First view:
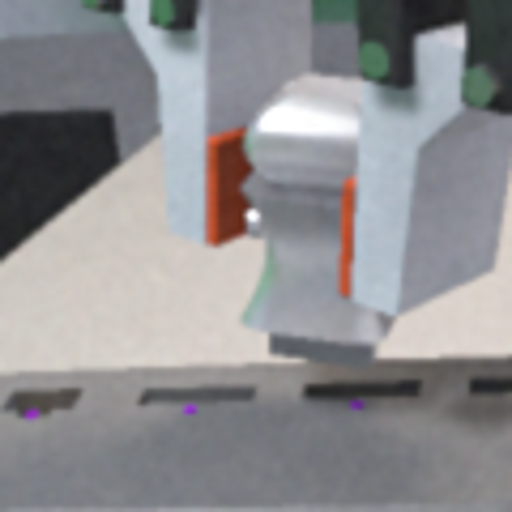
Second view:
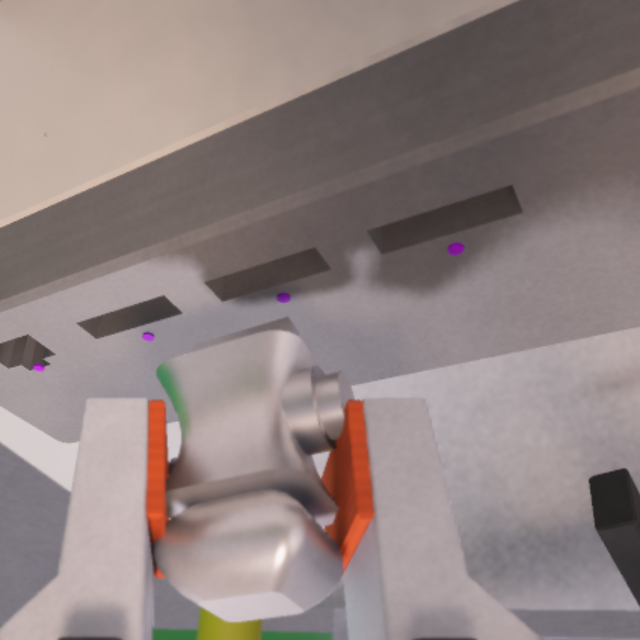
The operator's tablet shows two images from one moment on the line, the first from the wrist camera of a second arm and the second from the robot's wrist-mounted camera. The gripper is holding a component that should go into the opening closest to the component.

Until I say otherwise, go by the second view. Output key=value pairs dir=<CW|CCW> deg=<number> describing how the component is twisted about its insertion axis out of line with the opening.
dir=CW deg=7
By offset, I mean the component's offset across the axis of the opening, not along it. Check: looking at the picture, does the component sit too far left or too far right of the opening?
Too far left
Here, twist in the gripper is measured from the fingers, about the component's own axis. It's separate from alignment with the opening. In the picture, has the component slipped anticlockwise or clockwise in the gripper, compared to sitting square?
anticlockwise
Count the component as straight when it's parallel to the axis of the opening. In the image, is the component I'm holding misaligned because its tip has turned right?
No
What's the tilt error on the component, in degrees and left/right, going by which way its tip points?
6° left
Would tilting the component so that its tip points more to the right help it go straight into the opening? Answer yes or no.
yes
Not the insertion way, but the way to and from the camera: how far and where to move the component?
5.2 mm closer to the camera
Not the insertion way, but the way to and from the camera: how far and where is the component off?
5.2 mm too far from the camera
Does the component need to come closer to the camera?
Yes.
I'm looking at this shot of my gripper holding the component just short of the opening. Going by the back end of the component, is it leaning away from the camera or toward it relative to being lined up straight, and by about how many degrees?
Toward the camera, 3°
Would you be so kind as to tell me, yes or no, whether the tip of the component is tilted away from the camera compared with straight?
Yes
